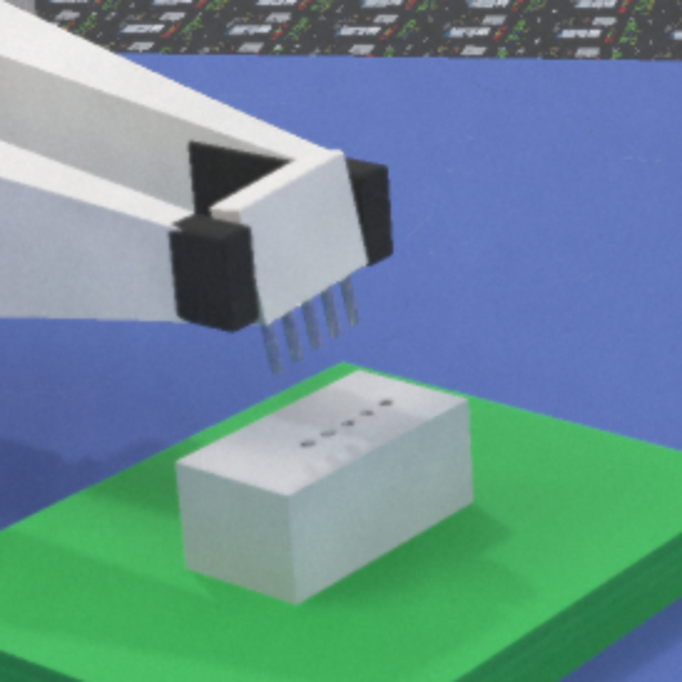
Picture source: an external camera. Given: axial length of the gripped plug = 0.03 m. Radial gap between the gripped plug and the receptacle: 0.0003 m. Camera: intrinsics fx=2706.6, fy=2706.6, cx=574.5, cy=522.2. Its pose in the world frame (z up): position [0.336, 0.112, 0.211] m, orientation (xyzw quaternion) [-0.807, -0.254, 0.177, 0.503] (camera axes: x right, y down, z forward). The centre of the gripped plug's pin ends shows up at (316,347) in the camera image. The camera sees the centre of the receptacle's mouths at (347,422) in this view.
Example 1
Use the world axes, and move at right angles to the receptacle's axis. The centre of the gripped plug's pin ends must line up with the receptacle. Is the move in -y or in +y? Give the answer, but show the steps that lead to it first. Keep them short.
Move right ≈ 4.2 mm, along [0.74, 0.67, 0.00]
Move away from the camera ≈ 0.1 mm, along [-0.67, 0.74, 0.00]
y: 4.2 × 0.67 + 0.1 × 0.74 = 2.9 mm
Answer: +y
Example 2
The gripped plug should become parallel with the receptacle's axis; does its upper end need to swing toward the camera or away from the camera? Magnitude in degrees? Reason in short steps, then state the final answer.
If it were straight, the gripped plug would be seen about 68° from end-on
It's seen about 70° from end-on
Its upper end leans 70 - 68 = 2° away from the camera, so its leading end points toward the camera
Answer: toward, 2°
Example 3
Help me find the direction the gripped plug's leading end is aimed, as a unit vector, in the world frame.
[0.12, 0.08, -0.99]
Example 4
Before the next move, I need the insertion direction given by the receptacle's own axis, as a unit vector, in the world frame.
[0.00, 0.00, -1.00]
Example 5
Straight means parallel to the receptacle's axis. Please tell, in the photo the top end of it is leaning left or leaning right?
left
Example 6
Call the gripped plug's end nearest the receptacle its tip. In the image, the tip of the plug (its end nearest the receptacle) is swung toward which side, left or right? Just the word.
right
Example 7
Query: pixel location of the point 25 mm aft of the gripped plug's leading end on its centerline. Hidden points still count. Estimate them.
(283,205)
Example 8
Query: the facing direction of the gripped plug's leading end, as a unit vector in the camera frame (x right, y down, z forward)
[0.17, 0.89, 0.42]
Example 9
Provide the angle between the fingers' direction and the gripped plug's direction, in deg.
83°
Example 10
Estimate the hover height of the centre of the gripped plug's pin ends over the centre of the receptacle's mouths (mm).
13.8 mm
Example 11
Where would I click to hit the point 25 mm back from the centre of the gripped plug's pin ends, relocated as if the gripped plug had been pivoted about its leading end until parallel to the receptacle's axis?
(305,203)
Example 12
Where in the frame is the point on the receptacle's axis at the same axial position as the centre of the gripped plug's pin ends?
(342,345)
